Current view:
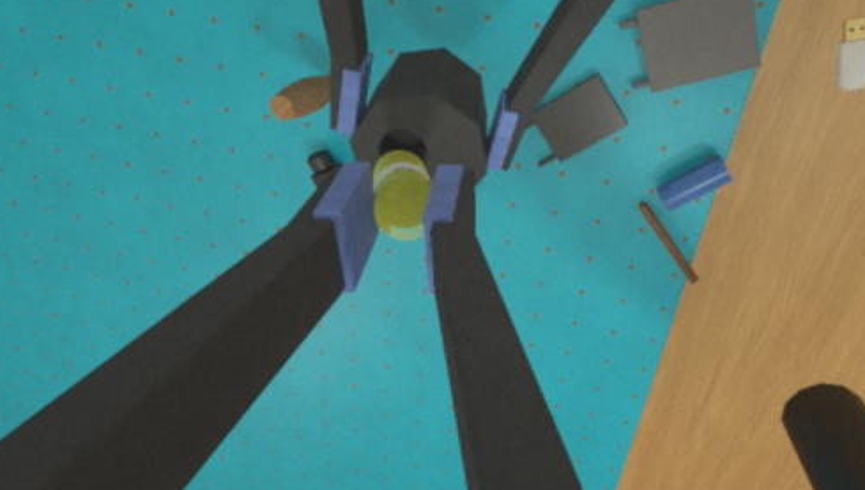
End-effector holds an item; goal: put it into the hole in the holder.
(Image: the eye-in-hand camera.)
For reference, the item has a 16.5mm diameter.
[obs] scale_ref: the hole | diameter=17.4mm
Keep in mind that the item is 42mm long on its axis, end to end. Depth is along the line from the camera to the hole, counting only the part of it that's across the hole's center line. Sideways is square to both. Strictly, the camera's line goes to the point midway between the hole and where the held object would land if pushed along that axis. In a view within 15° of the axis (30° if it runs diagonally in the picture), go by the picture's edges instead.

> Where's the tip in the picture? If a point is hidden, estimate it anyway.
(400,174)
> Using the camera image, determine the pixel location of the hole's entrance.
(402,151)
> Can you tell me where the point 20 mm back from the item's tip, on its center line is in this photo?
(403,189)
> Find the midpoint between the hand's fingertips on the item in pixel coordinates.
(407,200)
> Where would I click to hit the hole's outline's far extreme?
(397,171)
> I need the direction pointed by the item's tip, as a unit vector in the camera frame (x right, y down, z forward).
[-0.27, -0.28, 0.92]
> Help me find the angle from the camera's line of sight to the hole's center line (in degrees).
28°
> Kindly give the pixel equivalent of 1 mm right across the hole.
2.8
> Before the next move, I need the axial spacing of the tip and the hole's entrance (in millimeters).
27.3 mm
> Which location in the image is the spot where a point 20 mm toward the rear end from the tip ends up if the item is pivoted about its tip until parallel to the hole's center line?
(390,207)
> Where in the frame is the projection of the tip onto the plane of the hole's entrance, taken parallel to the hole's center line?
(410,139)
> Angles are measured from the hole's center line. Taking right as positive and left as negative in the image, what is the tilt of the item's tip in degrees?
-6°
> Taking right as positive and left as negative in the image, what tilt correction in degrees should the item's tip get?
6°
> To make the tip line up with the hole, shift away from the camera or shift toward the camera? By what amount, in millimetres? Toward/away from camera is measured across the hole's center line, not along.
Away, 5.9 mm
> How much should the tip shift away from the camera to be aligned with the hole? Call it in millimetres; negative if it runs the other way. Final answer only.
5.9
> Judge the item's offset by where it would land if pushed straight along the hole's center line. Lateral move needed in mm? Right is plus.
-1.2 mm
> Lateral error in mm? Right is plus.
1.2 mm
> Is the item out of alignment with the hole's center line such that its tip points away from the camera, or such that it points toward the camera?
Away
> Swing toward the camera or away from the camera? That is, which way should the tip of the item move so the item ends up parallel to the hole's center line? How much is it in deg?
Toward, 19°
